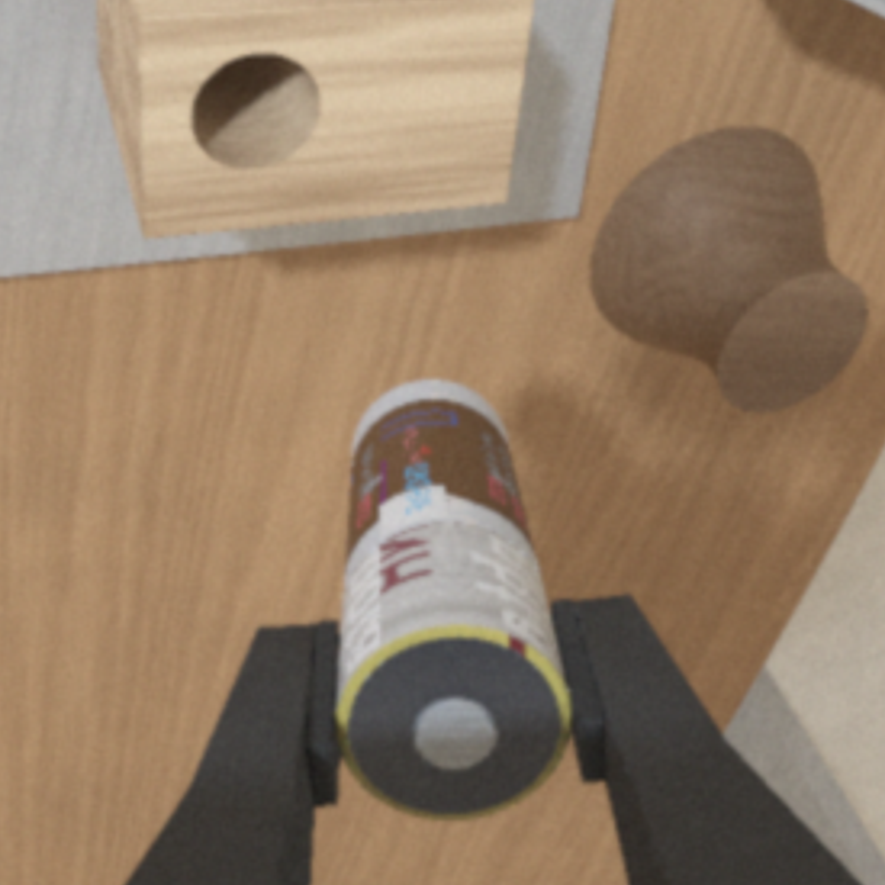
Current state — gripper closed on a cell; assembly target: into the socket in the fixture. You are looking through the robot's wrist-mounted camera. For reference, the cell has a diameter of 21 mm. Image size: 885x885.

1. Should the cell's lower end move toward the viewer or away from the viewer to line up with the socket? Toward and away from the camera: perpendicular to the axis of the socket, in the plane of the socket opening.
Toward
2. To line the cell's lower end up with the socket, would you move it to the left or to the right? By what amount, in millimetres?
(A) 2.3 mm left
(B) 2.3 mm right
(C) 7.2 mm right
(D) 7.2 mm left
A
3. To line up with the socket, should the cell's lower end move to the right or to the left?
Left
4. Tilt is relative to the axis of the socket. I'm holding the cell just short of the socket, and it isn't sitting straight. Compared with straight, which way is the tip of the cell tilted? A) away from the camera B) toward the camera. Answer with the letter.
A
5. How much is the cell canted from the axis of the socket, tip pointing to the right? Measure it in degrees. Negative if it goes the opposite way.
7
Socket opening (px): (256, 112)
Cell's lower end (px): (430, 453)
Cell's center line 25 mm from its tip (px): (437, 527)
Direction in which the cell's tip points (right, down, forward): [0.00, -0.17, 0.99]
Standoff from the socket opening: 68.8 mm
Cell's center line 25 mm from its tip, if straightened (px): (494, 587)
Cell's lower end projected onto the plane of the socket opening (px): (304, 185)
